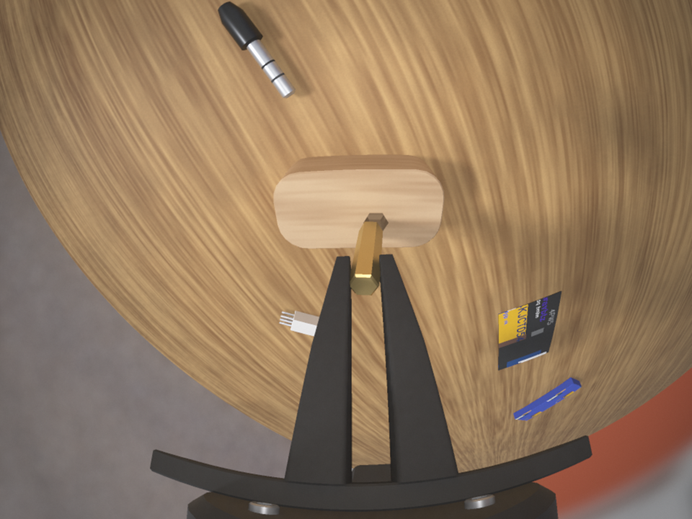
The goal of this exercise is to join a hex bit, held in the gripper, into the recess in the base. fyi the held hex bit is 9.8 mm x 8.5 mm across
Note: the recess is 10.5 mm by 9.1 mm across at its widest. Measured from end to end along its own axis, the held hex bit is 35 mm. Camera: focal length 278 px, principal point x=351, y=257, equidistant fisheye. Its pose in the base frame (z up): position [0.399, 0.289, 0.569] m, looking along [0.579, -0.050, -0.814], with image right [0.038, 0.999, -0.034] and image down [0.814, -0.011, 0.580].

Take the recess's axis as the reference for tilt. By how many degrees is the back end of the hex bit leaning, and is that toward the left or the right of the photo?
5.1°, toward the left.
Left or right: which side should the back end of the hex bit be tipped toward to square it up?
Right
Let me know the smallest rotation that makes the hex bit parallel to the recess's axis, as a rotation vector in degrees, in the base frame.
[-5, 0, 0]
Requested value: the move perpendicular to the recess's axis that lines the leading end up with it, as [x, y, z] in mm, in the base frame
[-2.0, 2.1, 0.0]
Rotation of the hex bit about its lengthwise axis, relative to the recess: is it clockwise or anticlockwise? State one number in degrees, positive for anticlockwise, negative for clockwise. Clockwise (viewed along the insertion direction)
+1.4
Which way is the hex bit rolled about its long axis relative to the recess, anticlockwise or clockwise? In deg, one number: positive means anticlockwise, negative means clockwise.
+1.4
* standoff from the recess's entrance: 2.6 mm
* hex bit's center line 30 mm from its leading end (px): x=364, y=277
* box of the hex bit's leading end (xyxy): [361, 222, 380, 237]
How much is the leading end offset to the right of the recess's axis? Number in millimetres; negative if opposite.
-2.2
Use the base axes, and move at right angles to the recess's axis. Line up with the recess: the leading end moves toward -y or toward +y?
+y
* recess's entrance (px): x=375, y=222
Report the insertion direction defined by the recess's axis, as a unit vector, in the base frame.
[0.00, 0.00, -1.00]
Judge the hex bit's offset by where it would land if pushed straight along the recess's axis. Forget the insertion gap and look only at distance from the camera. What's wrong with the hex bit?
Too far from the camera.
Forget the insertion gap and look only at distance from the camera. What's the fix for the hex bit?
Move it toward the camera.
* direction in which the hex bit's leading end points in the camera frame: [0.12, -0.58, 0.81]
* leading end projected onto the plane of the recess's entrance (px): x=370, y=227
